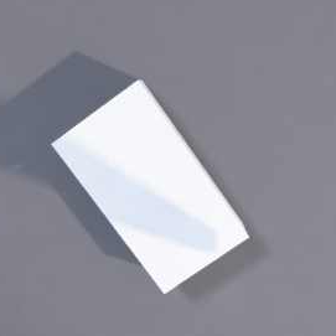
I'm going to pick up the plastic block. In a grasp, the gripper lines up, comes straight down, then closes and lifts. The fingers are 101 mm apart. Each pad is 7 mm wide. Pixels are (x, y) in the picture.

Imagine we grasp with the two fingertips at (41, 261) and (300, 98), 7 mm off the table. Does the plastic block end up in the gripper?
Yes
